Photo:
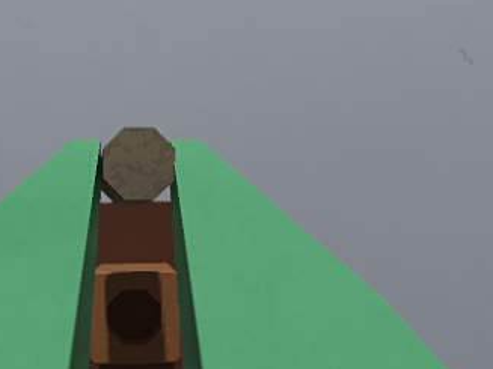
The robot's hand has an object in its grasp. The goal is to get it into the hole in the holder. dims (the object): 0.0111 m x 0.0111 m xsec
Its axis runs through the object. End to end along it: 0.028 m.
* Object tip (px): [128, 177]
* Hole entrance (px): [134, 317]
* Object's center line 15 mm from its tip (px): [133, 170]
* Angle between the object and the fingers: 32°

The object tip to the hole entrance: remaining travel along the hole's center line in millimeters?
Can't tell exactly from nearly end-on: roughly 0 to 15 mm. A look from the side would settle it.
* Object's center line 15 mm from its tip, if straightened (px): [127, 170]
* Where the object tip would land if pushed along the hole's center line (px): [129, 181]

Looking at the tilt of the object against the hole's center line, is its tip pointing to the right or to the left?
Left

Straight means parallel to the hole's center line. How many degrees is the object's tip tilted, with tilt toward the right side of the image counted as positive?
-4°

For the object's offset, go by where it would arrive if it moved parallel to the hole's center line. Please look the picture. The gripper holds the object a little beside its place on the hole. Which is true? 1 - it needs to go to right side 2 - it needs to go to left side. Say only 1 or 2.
1

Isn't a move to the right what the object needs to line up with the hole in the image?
Yes

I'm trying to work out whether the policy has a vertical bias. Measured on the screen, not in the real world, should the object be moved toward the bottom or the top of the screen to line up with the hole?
Bottom

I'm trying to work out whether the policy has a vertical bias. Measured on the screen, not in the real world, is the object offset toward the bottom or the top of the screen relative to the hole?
Top

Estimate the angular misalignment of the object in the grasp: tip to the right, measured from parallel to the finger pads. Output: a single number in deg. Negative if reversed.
-4
